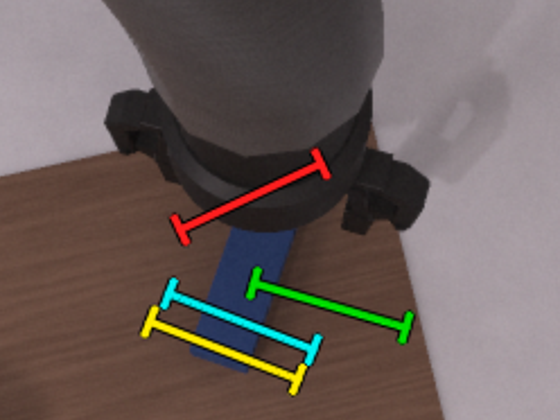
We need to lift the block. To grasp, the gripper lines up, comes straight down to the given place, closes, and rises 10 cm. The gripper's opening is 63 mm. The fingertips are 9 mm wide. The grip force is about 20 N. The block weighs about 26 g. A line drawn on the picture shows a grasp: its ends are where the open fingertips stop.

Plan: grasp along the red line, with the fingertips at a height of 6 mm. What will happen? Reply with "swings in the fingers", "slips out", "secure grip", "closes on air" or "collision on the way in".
slips out
